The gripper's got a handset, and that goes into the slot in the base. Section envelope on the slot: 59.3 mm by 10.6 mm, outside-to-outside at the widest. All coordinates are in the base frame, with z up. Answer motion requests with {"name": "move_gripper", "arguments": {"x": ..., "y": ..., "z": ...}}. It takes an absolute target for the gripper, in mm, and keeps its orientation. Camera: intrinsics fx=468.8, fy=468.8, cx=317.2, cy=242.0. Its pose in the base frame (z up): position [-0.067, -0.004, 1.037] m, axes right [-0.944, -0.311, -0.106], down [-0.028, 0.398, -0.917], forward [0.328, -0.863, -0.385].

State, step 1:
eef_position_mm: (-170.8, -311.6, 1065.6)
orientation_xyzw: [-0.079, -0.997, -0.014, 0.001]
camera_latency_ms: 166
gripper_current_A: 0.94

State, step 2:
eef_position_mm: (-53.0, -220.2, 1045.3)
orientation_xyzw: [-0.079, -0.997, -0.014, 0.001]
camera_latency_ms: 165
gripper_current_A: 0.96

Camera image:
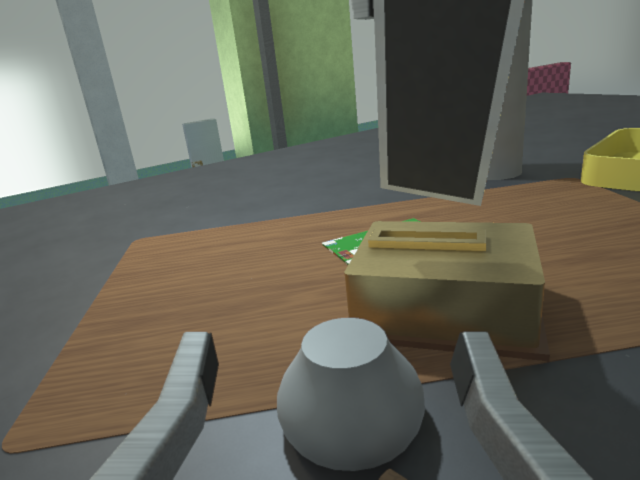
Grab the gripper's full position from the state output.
(-53.0, -220.2, 1045.3)
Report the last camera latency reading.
165 ms
